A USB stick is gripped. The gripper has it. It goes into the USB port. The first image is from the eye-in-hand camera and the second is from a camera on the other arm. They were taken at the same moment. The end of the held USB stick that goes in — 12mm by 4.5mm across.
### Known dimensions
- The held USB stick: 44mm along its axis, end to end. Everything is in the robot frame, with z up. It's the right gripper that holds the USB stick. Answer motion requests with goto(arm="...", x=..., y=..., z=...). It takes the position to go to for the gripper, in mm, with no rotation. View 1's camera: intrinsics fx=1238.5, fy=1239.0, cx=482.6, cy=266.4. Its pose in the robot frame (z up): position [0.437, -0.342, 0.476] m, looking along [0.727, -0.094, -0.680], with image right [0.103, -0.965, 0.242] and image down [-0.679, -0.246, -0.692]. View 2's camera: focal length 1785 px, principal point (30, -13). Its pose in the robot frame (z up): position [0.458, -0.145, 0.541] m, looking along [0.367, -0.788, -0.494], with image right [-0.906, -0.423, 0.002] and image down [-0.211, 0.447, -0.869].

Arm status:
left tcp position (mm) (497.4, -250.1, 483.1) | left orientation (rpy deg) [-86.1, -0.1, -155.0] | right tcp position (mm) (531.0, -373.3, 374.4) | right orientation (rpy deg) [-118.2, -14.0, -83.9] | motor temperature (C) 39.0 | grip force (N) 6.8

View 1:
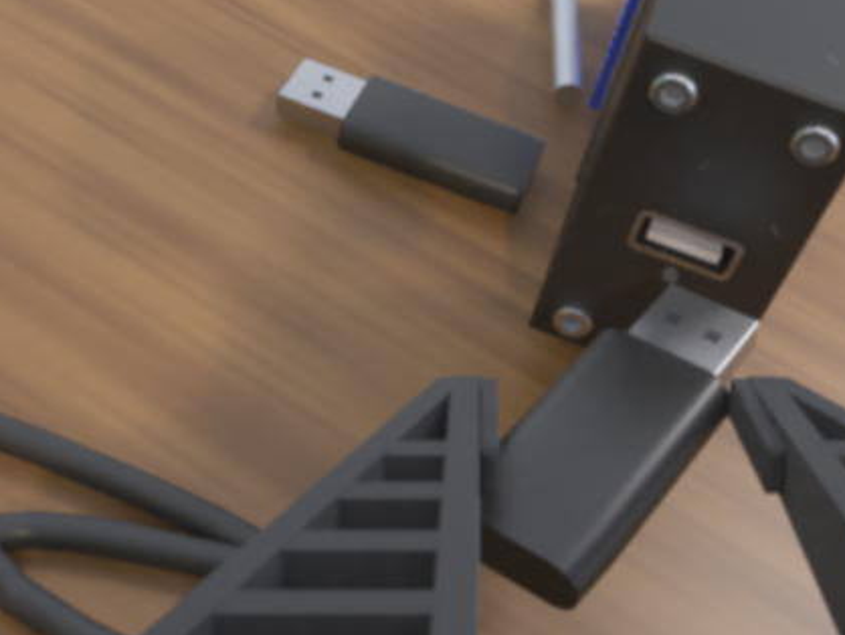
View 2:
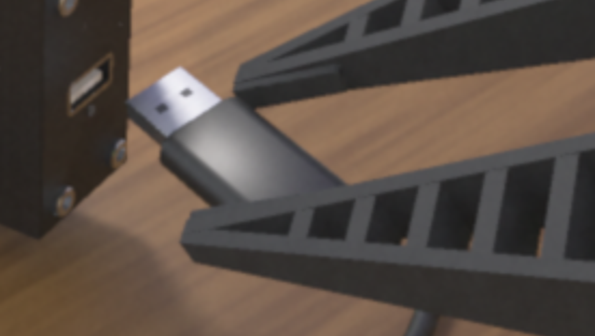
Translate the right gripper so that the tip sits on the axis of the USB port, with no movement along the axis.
goto(arm="right", x=531.9, y=-367.9, z=375.6)
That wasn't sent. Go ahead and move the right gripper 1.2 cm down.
goto(arm="right", x=531.0, y=-373.3, z=362.4)
